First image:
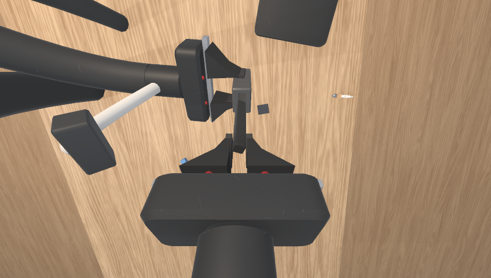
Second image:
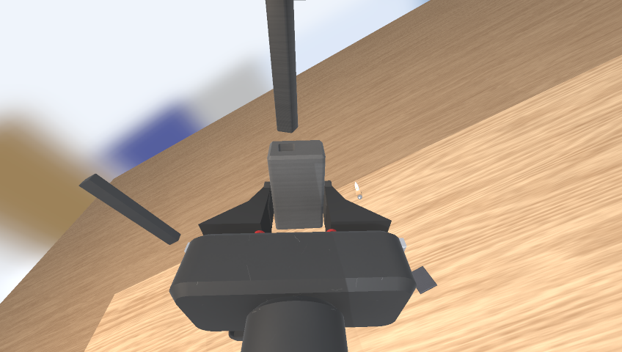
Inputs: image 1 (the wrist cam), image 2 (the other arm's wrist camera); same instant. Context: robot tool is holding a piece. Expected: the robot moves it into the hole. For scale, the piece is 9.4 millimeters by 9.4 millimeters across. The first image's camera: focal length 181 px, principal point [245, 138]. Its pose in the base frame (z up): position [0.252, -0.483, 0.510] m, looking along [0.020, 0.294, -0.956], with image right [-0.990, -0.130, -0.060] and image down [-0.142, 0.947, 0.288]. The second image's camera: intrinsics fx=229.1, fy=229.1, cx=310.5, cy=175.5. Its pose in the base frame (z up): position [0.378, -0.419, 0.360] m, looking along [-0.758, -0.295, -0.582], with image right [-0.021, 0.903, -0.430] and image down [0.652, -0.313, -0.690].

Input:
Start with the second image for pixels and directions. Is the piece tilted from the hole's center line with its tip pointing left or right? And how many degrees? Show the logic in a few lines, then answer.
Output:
Tip at [287, 129]
50 mm back along its center line: [280, 19]
If it were straight, that would be at [280, 19]
The difference has a component of 0.0 px right
At about 2.34 px/mm, that's 0.0 / 2.34 = 0.0 mm
Its back end leans asin(0.0 / 50) = 0° that way
So: 0°
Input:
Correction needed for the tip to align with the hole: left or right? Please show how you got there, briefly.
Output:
Tip at [287, 129], hole at [286, 147]
Gap along the axis ≈ 11.8 mm
Pushed straight in, it lands at [288, 148]
Its miss has a component of 2.8 px right
Scale that way ≈ 1.72 px/mm
Offset = 2.8 / 1.72 = 1.6 mm
So: left
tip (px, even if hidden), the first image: [240, 104]
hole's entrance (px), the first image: [242, 97]
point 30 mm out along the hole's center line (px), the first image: [241, 112]
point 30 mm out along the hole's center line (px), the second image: [282, 94]
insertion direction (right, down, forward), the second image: [0.00, 0.83, 0.56]
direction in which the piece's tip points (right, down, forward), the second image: [0.00, 0.83, 0.56]
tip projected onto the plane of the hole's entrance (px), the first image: [240, 98]
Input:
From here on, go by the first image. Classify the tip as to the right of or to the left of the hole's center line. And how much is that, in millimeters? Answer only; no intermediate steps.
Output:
left, 1.5 mm
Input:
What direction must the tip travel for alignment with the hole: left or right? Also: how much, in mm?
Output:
right, 1.5 mm
